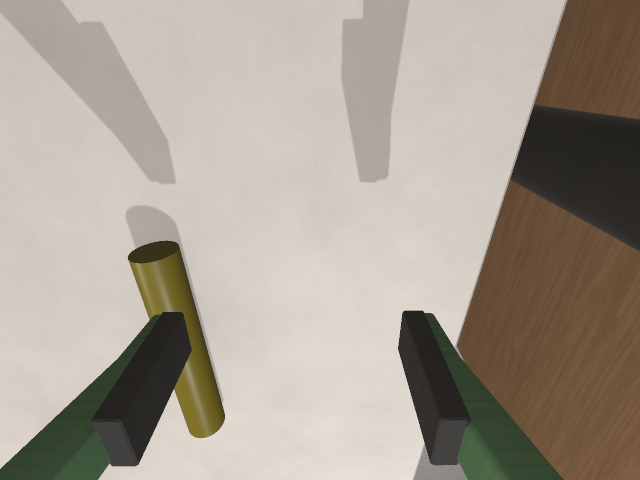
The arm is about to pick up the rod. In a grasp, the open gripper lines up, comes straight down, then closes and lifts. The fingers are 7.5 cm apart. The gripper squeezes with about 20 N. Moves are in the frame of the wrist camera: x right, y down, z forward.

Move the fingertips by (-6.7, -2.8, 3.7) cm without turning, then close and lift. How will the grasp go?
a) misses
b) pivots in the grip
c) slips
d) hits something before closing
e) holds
e

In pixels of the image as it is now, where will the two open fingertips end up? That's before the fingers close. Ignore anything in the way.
(75, 249) and (236, 248)

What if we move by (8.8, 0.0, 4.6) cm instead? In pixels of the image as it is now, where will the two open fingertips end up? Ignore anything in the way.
(403, 306) and (556, 305)

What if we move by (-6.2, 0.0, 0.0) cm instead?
(12, 331) and (223, 330)
